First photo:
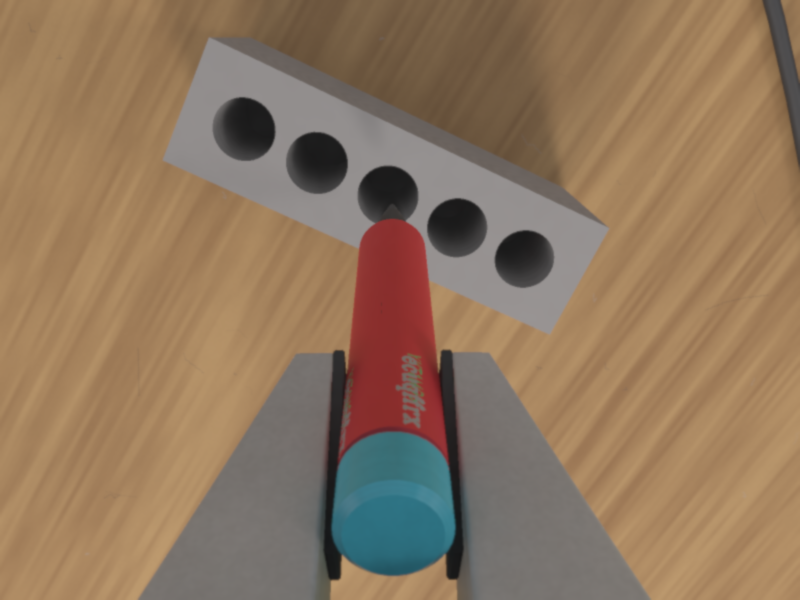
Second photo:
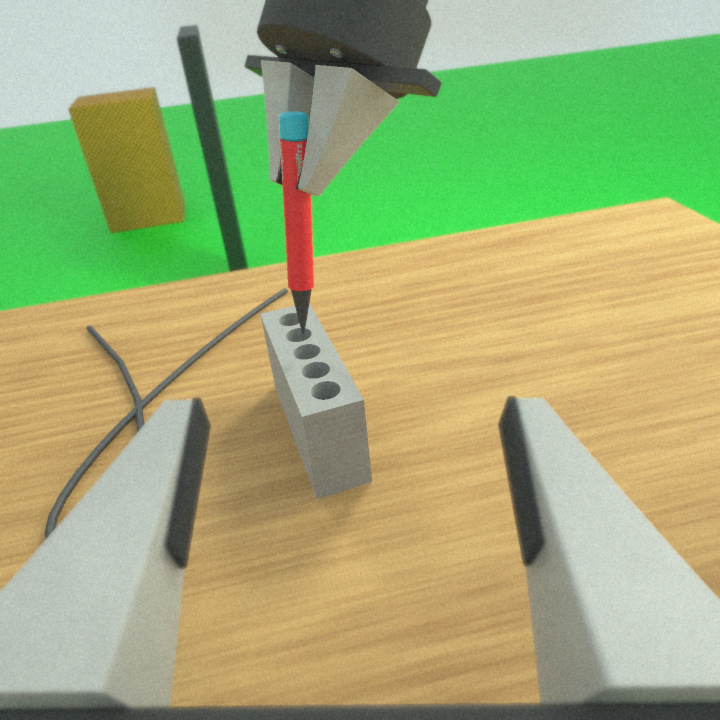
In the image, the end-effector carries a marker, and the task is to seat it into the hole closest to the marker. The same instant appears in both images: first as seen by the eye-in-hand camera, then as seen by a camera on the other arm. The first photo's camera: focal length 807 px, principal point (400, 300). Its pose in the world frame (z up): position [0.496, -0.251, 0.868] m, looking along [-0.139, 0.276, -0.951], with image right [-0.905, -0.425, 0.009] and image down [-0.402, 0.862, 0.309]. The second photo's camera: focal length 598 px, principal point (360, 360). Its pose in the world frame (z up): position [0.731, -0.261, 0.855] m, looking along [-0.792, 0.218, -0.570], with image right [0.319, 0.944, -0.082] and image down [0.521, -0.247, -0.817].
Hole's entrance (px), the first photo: (388, 196)
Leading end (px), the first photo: (392, 206)
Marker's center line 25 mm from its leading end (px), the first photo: (392, 250)
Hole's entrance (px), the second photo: (306, 351)
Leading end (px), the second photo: (303, 332)
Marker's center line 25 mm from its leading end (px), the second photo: (301, 285)
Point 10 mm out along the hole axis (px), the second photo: (304, 334)
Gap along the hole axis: 10.6 mm
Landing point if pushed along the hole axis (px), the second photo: (306, 350)
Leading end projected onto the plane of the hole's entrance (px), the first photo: (392, 197)
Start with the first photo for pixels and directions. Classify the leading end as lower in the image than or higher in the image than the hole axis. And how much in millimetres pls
0.3 mm lower
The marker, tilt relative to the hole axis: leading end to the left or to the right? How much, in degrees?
0°
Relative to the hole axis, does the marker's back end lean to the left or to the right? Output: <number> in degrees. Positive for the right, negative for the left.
0
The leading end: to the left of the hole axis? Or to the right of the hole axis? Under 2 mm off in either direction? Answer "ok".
ok
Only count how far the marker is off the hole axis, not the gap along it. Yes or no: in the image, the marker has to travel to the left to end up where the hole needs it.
Yes
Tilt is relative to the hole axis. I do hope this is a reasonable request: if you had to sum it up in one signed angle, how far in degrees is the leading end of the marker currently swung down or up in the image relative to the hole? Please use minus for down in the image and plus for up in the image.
+7°
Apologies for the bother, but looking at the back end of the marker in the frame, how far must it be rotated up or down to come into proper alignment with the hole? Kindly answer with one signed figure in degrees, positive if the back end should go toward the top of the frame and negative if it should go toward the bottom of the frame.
+7°
